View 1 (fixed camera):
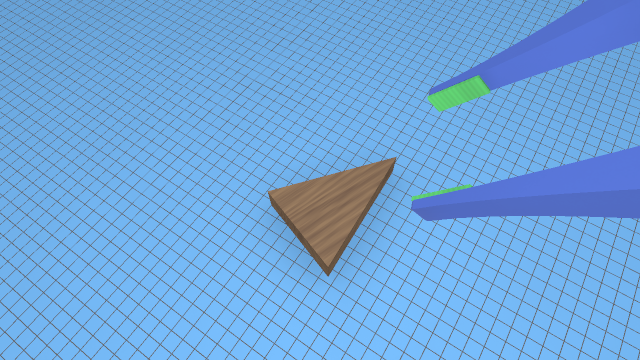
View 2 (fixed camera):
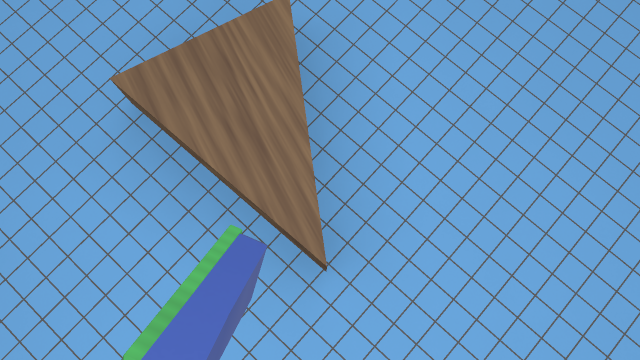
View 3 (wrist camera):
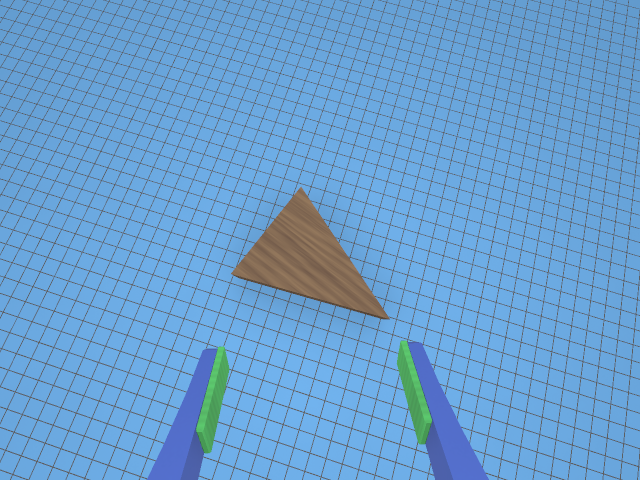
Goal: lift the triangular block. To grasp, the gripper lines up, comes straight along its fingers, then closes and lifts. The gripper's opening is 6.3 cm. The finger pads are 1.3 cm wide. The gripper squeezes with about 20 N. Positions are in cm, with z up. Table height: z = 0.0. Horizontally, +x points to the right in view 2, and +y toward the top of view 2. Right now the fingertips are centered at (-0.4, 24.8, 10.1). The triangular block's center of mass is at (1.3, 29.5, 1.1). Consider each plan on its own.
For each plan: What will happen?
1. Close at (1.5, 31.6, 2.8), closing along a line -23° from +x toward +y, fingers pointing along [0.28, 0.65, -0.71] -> The fingers miss it, and close on air.
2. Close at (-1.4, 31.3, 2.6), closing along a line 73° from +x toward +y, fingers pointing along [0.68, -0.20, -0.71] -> It slips out of the fingers as they lift.
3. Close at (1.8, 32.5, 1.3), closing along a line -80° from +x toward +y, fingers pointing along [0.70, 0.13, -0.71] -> A finger hits the triangular block on the way in.
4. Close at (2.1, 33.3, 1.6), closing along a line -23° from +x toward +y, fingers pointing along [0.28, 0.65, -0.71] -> It slips out of the fingers as they lift.
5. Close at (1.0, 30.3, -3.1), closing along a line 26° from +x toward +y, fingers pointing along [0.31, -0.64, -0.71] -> A finger hits the table on the way in.
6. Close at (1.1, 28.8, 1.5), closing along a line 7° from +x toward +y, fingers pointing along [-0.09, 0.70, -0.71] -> It's held firmly, and lifts cleanly.
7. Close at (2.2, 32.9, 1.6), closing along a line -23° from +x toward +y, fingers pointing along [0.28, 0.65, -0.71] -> It slips out of the fingers as they lift.
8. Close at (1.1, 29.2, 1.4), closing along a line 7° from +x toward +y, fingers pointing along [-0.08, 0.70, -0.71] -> It's held firmly, and lifts cleanly.
